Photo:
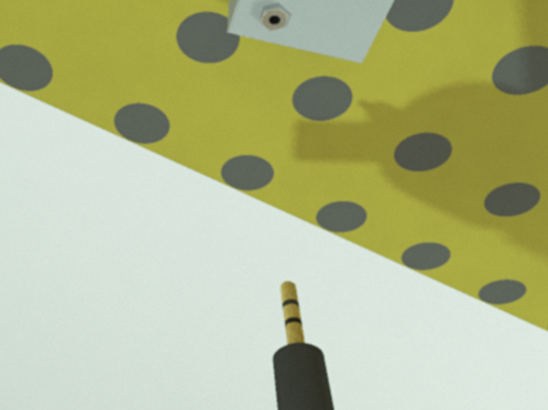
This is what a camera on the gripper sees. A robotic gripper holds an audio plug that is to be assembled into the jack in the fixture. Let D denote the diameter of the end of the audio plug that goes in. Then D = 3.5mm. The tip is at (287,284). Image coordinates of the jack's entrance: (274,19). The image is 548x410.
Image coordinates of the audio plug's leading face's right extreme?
(293,283)
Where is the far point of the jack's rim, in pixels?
(275,24)
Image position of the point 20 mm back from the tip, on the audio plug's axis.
(303,396)
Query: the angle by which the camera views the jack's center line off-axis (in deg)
33.9°
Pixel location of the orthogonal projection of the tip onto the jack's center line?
(297,225)
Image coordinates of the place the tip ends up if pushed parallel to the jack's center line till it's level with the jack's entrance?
(269,69)
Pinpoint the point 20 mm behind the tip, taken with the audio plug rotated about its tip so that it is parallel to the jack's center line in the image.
(297,402)
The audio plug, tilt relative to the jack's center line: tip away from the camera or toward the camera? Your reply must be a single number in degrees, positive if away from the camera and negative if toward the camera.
+5.3
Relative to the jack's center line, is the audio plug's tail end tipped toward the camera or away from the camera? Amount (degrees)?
Toward, 5.3°
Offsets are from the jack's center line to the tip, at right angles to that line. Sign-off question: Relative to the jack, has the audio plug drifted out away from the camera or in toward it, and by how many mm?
Out away from the camera, 19.9 mm
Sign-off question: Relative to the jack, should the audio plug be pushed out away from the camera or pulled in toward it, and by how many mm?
In toward the camera, 19.9 mm
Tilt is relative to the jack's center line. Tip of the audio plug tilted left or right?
Left
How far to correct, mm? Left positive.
-3.1 mm
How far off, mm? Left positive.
3.1 mm
